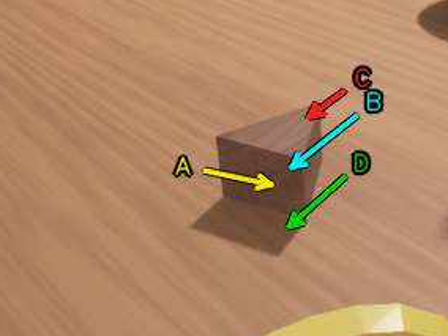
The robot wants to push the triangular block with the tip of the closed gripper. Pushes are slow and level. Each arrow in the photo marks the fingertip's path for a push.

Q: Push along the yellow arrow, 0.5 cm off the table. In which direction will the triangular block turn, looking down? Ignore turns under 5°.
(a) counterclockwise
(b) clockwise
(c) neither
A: a
